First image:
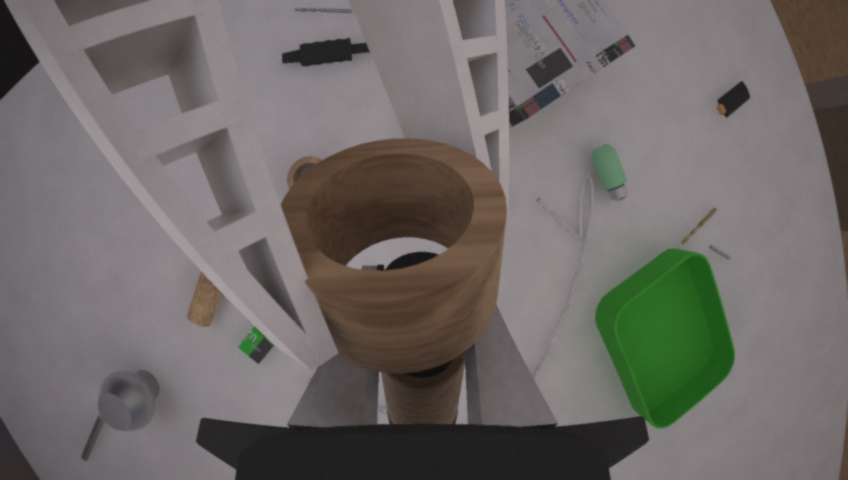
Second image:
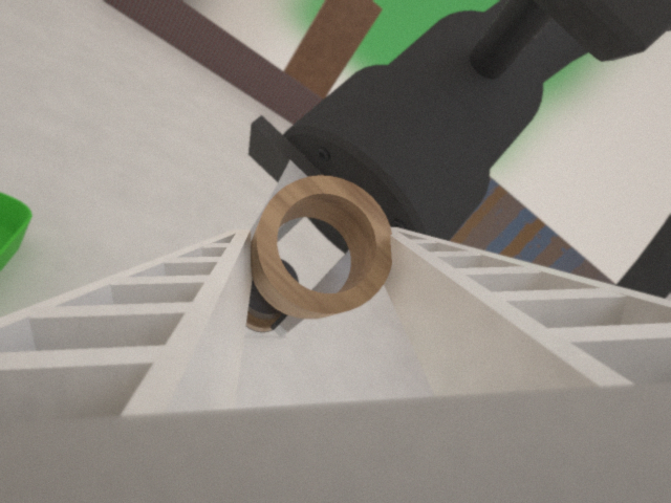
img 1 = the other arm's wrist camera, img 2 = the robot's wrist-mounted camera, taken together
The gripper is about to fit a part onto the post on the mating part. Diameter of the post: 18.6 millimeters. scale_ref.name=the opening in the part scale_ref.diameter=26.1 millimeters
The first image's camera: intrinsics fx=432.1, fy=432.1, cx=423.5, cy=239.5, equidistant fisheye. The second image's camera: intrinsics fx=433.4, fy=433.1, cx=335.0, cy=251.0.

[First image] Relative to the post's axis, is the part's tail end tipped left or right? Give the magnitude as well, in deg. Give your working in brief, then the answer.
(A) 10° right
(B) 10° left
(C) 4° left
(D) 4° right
Leading end at [402, 287]
20 mm back along its center line: [389, 211]
If it were straight, that would be at [398, 205]
The difference has a component of 8.6 px left
At about 6.38 px/mm, that's 8.6 / 6.38 = 1.3 mm
Its tail end leans asin(1.3 / 20) = 4° that way, so its leading end points right
Final answer: C

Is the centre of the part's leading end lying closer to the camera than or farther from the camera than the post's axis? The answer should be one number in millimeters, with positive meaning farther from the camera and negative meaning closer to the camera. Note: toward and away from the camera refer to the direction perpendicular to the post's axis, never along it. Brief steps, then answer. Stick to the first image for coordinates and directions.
Leading end at [402, 287], post at [421, 280]
Gap along the axis ≈ 11.7 mm
Pushed straight on, it lands at [404, 323]
Its miss has a component of 43.2 px closer to the camera
Scale that way ≈ 3.55 px/mm
Offset = 43.2 / 3.55 = 12.2 mm
Final answer: -12.2

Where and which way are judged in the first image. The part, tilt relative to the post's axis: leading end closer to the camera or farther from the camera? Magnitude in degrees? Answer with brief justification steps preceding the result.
If it were straight, the part would be seen about 40° from end-on
It's seen about 37° from end-on
Its tail end leans 40 - 37 = 3° closer to the camera, so its leading end points farther from the camera
Final answer: Farther, 3°
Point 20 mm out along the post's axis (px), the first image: [421, 212]
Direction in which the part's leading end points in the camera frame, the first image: [0.06, 0.68, 0.73]
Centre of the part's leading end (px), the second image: [309, 258]
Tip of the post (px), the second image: [270, 284]
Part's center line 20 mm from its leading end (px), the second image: [326, 243]
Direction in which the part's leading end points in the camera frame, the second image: [-0.28, 0.21, 0.94]
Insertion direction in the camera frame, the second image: [-0.19, 0.21, 0.96]
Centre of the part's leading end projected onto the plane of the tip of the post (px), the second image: [304, 265]

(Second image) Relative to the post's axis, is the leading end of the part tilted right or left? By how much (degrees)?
Left, 5°

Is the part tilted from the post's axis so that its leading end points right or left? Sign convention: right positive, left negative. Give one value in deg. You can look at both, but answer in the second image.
-5
